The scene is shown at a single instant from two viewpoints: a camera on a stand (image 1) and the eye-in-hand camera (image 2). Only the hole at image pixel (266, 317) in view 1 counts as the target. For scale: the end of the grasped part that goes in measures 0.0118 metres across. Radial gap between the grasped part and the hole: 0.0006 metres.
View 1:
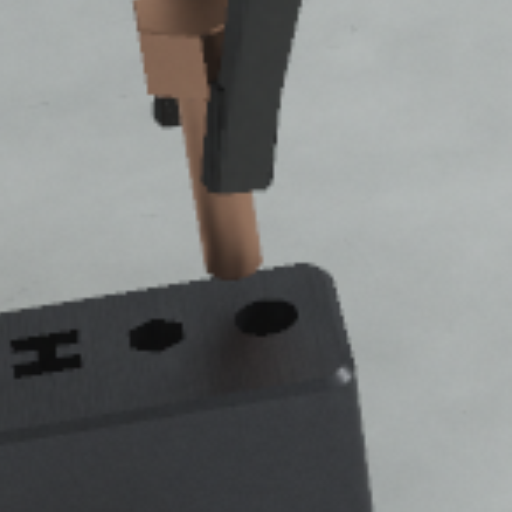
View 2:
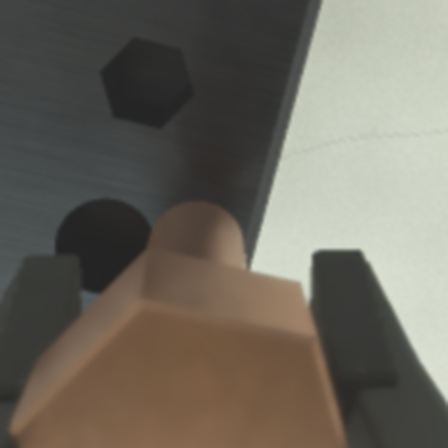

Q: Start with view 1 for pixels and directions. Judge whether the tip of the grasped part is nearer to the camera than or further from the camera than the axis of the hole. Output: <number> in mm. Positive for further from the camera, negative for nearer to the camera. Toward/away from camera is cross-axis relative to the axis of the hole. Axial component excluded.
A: 11
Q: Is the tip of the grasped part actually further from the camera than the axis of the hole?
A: yes
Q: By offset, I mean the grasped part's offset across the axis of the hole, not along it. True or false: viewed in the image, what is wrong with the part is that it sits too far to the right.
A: False
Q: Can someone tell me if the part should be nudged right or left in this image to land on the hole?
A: It should be nudged right.
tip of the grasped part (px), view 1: (234, 266)
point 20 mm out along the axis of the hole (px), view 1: (254, 233)
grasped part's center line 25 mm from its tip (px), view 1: (217, 160)
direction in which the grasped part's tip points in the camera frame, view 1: [0.14, 0.81, 0.56]
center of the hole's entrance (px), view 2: (105, 246)
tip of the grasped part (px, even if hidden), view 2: (196, 245)
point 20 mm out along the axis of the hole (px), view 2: (89, 295)
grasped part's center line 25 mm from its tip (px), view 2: (194, 309)
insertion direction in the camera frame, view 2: [-0.13, -0.12, 0.98]
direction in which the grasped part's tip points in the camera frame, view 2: [-0.13, -0.11, 0.98]
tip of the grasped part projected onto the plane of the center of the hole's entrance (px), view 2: (196, 232)
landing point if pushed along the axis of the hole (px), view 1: (237, 291)
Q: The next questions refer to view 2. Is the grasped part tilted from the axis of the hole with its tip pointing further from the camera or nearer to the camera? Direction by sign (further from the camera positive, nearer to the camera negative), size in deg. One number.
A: 0.3
